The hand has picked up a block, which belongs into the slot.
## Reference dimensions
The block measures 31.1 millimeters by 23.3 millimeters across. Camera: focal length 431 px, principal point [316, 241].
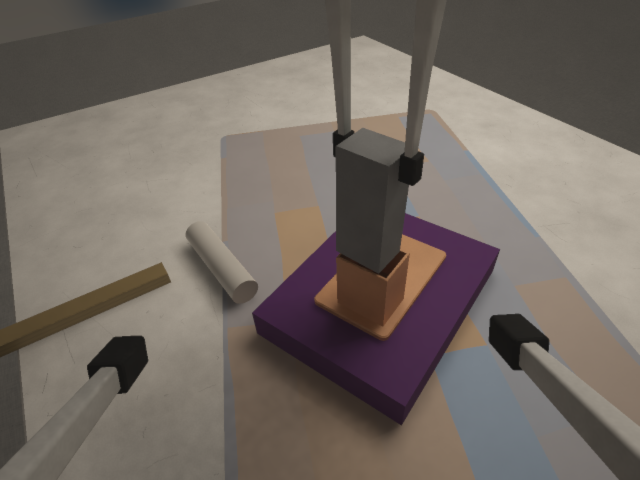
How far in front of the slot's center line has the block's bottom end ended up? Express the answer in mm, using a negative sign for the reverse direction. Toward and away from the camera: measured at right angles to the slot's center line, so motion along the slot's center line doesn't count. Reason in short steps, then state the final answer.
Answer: Lower end at [367, 251], slot at [372, 254]
Gap along the axis ≈ 1.4 mm
Pushed straight in, it lands at [367, 252]
Its miss has a component of 1.8 px away from the viewer
Scale that way ≈ 1.14 px/mm
Offset = 1.8 / 1.14 = 1.6 mm
Final answer: -1.6
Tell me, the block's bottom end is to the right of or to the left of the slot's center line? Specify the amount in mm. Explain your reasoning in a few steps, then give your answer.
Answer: Lower end at [367, 251], slot at [372, 254]
Gap along the axis ≈ 1.4 mm
Pushed straight in, it lands at [367, 252]
Its miss has a component of 5.3 px to the left
Scale that way ≈ 1.64 px/mm
Offset = 5.3 / 1.64 = 3.2 mm
Final answer: left, 3.2 mm
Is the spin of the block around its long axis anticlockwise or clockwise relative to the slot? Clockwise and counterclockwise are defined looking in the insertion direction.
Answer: clockwise
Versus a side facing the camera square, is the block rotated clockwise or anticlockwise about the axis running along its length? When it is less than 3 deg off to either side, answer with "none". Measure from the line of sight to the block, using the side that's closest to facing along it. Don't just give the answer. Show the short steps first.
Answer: Across its lower end, its midline runs from [347, 240] to [389, 262]
Square to the camera, that would run from [342, 249] to [393, 253]
So it's rolled about 32° clockwise
Final answer: clockwise
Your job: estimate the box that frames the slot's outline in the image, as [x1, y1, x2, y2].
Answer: [339, 233, 406, 278]
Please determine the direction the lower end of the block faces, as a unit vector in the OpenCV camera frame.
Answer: [0.03, 0.73, 0.69]
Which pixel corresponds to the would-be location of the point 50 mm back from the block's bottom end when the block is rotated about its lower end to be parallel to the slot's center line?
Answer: [370, 184]
